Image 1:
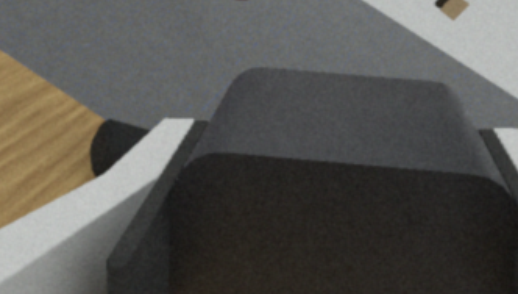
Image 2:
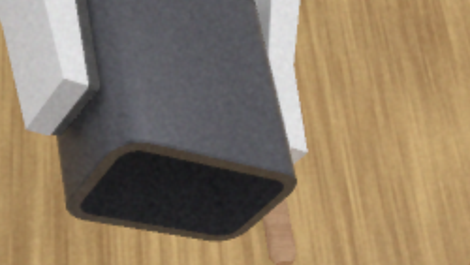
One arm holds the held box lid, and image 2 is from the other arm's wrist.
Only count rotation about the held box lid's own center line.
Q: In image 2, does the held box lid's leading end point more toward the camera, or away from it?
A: toward
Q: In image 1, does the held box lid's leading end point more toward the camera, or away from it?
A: away
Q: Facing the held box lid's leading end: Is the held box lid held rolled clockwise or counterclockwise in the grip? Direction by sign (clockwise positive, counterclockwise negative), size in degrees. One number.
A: -3
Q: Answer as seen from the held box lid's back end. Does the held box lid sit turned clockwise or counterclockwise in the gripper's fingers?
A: clockwise
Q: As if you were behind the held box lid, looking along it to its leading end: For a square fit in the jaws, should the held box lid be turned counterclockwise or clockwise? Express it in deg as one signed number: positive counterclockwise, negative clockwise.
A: 3
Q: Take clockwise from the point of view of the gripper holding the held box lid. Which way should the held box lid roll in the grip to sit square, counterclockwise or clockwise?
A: counterclockwise
